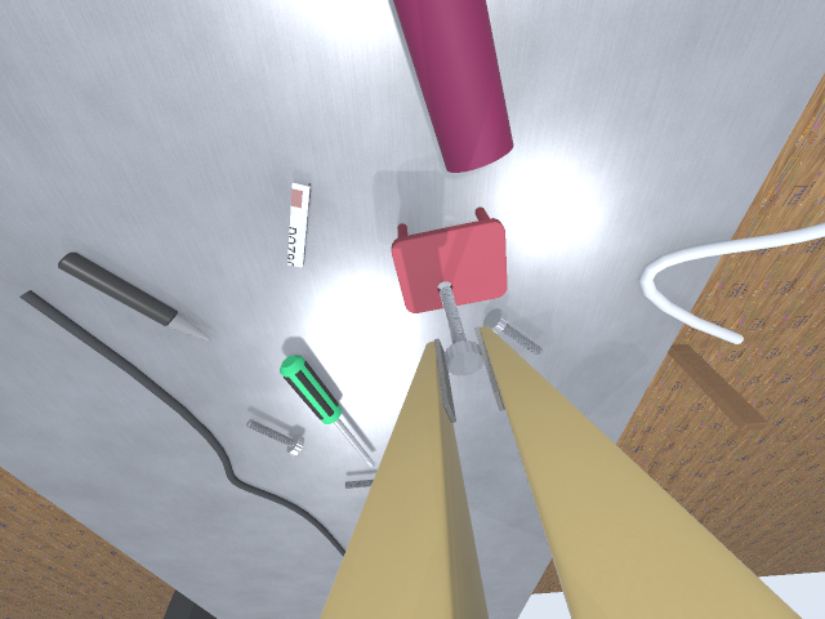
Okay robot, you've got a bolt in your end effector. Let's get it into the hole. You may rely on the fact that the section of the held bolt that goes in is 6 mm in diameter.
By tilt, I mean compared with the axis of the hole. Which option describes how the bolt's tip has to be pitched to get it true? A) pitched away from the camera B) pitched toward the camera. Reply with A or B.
A

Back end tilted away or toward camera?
away

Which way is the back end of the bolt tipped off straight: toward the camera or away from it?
The back end is tipped away from the camera.
